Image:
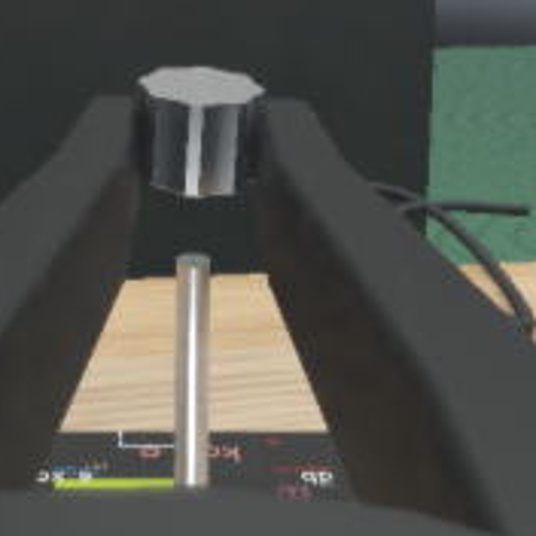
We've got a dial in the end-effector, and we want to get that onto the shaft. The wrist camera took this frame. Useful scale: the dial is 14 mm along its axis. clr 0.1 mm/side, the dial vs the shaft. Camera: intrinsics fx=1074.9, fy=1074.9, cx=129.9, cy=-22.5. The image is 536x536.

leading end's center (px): [195, 172]
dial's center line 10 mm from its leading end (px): [199, 108]
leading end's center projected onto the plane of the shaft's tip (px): [194, 273]
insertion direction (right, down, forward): [0.00, 0.99, 0.13]
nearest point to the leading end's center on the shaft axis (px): [194, 162]
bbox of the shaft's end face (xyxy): [176, 253, 210, 267]

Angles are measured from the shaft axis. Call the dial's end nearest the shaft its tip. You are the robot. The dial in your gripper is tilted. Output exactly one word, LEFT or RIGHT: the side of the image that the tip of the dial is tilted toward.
LEFT
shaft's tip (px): [193, 260]

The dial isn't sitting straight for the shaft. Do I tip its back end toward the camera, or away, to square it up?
Away

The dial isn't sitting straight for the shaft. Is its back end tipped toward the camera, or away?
Toward
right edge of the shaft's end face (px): [210, 260]
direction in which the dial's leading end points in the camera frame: [-0.05, 0.98, 0.22]

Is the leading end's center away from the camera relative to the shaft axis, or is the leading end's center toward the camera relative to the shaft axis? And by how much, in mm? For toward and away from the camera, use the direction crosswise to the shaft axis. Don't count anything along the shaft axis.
toward, 5 mm

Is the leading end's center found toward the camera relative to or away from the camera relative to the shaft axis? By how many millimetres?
toward, 5 mm
